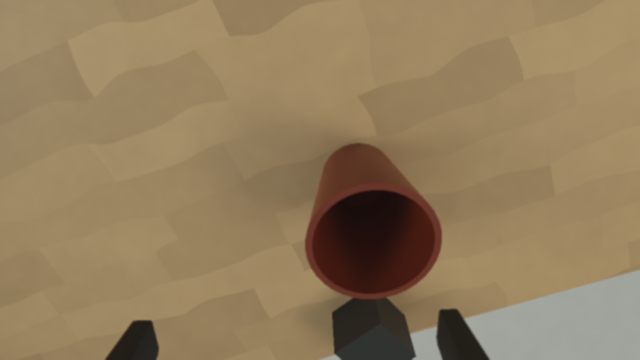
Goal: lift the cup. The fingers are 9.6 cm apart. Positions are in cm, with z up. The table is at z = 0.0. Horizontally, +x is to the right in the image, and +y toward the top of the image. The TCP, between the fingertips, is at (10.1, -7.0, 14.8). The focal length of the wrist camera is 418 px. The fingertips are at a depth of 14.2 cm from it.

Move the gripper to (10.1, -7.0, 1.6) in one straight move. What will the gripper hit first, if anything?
The cup

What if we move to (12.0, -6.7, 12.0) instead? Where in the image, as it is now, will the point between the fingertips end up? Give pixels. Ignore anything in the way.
(347, 271)

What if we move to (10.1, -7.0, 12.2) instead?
(299, 280)

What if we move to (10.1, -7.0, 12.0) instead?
(299, 277)

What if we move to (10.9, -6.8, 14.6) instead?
(320, 320)

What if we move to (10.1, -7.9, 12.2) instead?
(299, 299)

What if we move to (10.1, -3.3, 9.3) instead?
(299, 165)
